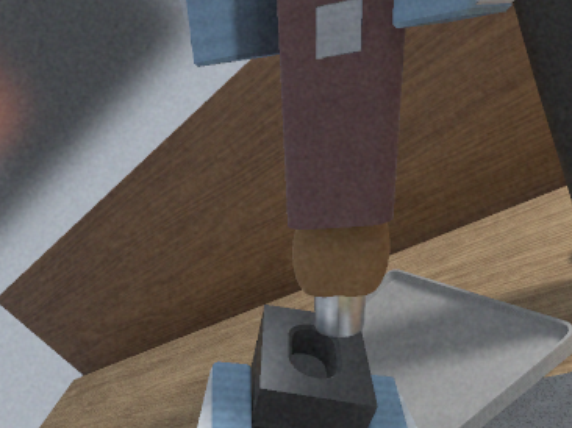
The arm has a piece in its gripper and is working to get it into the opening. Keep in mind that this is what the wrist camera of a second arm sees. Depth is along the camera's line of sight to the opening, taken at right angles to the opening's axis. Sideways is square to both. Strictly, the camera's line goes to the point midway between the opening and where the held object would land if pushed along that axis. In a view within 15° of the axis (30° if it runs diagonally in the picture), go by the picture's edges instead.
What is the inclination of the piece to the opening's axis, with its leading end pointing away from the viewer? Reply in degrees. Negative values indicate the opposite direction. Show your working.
If it were straight, the piece would be seen about 59° from end-on
It's seen about 64° from end-on
Its rear end leans 64 - 59 = 5° away from the viewer, so its leading end points toward the viewer
So: -5
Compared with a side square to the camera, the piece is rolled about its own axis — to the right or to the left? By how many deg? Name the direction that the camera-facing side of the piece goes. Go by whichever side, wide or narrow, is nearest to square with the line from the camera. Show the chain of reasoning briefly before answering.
Across its leading end, its midline runs from (317, 318) to (363, 318)
Square to the camera, that would run from (317, 318) to (363, 317)
So it's rolled about 2° to the left
So: Left, 2 degrees
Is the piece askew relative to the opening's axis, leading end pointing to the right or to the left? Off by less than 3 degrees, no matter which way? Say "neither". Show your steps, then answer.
Leading end at (340, 318)
30 mm back along its center line: (341, 139)
If it were straight, that would be at (399, 145)
The difference has a component of 57.6 px to the left
At about 6.98 px/mm, that's 57.6 / 6.98 = 8.3 mm
Its rear end leans asin(8.3 / 30) = 16° that way, so its leading end points to the right
So: Right
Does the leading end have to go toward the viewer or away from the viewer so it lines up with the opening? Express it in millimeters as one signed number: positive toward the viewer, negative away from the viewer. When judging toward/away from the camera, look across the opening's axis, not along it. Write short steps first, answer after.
Leading end at (340, 318), opening at (314, 349)
Gap along the axis ≈ 10.4 mm
Pushed straight in, it lands at (325, 361)
Its miss has a component of 8.0 px toward the viewer
Scale that way ≈ 2.95 px/mm
Offset = 8.0 / 2.95 = 2.7 mm
So: -2.7
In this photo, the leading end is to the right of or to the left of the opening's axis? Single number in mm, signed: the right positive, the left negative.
2.7
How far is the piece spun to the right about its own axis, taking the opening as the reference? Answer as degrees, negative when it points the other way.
-9
